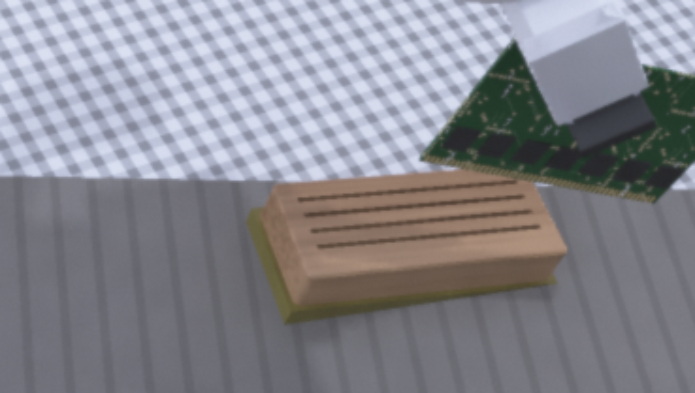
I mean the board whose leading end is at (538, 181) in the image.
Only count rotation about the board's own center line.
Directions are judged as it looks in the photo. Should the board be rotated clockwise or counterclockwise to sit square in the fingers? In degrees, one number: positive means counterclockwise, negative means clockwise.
10
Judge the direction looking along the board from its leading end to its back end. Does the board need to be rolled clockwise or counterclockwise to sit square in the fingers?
Clockwise
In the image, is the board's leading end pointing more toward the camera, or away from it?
Away
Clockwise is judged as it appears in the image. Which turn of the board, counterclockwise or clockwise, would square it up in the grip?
Counterclockwise
